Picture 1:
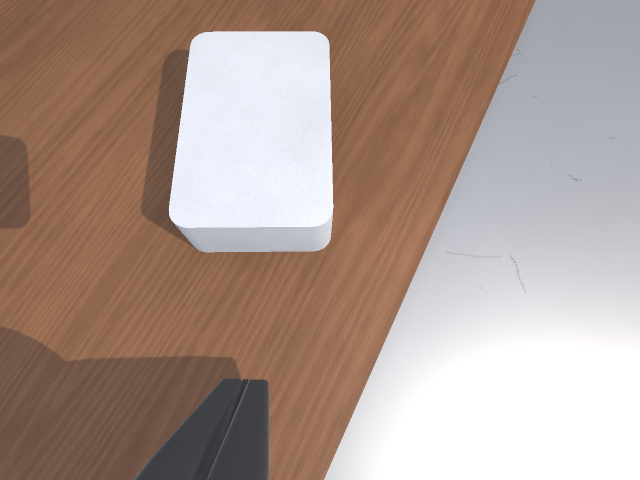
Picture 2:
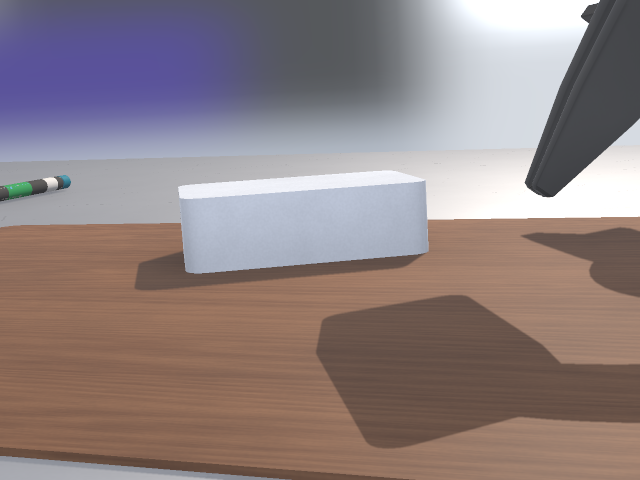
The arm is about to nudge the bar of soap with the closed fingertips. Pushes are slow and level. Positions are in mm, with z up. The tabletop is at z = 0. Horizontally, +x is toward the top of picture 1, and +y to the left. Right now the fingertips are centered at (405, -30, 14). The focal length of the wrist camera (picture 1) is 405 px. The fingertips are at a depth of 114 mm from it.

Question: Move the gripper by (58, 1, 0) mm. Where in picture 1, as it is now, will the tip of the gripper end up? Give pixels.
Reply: (255, 203)

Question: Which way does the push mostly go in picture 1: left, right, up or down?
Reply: up

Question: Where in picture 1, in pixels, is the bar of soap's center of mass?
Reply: (260, 139)

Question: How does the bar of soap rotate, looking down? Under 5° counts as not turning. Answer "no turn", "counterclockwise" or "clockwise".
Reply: no turn
